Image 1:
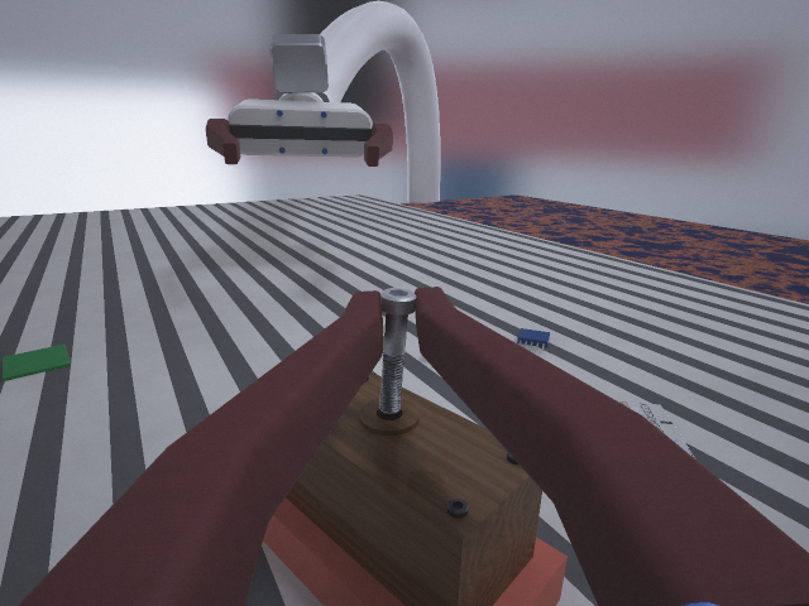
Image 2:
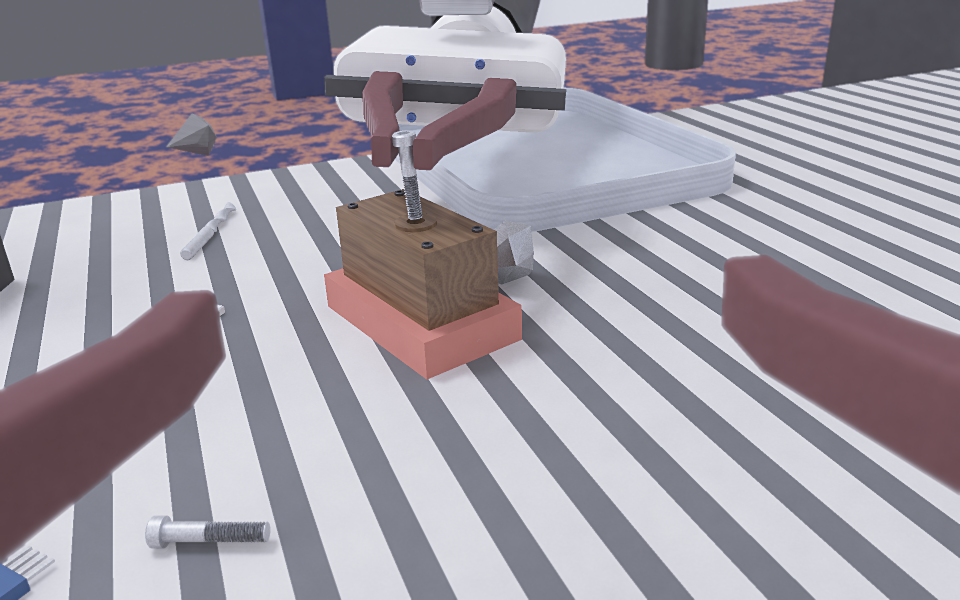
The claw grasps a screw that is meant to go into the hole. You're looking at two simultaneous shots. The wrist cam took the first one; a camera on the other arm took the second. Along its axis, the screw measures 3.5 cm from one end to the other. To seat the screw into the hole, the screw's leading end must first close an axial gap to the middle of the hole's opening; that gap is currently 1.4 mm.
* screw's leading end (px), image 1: (389, 408)
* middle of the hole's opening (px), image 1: (389, 412)
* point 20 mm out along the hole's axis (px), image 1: (389, 348)
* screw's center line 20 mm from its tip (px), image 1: (394, 344)
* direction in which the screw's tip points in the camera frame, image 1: [-0.08, 0.93, 0.35]
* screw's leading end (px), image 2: (415, 217)
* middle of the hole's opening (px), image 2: (415, 220)
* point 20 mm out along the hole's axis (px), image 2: (412, 173)
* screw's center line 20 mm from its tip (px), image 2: (408, 169)
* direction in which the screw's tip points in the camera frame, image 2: [0.10, 0.90, 0.43]
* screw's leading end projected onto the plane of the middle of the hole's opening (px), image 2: (415, 220)
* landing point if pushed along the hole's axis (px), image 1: (389, 413)
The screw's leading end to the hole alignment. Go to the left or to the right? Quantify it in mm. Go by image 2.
0.0 mm
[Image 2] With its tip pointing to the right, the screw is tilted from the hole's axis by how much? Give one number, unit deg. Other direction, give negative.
4
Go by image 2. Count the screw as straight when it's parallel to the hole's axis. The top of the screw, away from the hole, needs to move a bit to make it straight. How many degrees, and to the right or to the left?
4° to the right
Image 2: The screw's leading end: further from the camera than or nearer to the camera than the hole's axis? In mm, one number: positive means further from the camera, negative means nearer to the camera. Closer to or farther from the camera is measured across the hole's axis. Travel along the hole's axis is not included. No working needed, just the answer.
0.0
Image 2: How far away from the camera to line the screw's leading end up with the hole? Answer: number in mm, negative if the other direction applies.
0.0
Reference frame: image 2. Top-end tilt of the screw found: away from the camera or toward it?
The top end is tilted 2° away from the camera.
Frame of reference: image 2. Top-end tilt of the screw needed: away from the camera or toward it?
The top end needs tilting 2° toward the camera.
